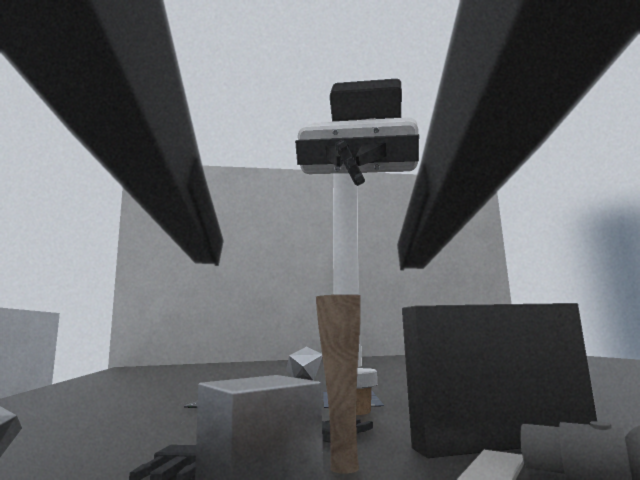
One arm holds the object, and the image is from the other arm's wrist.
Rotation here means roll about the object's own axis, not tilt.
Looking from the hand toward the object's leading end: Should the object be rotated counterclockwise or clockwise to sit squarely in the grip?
counterclockwise
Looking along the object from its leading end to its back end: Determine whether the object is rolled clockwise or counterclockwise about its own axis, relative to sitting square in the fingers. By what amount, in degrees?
27° counterclockwise
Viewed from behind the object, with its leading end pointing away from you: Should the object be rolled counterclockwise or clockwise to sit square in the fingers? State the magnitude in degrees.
27° counterclockwise
